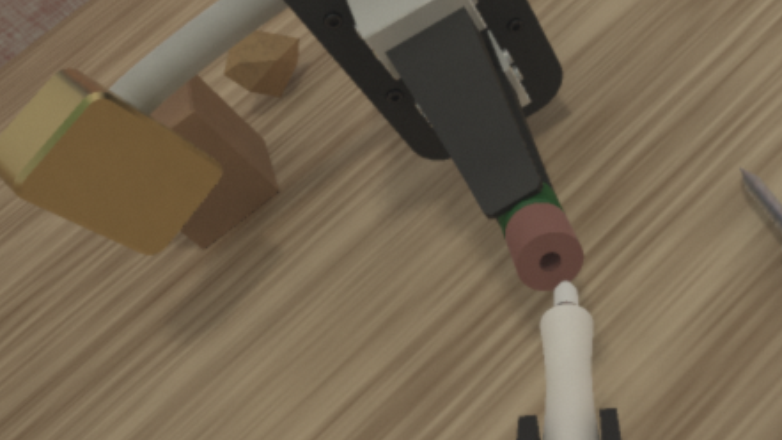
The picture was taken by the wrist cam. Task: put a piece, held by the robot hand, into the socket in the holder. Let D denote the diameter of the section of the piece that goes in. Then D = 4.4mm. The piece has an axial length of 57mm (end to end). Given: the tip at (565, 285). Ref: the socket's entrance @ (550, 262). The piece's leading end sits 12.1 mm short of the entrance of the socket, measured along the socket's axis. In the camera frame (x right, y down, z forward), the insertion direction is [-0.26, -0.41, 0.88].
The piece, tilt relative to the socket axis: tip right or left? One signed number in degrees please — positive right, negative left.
+14

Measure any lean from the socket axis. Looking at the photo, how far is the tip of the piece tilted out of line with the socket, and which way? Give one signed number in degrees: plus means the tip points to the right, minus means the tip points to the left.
14°

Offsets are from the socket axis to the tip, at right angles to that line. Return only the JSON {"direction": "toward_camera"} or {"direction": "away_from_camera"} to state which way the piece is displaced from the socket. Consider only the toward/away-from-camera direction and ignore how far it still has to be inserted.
{"direction": "toward_camera"}
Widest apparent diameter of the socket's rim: 23 px
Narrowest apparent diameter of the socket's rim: 18 px
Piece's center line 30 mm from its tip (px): (569, 410)
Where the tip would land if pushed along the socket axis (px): (549, 250)
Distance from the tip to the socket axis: 3 mm
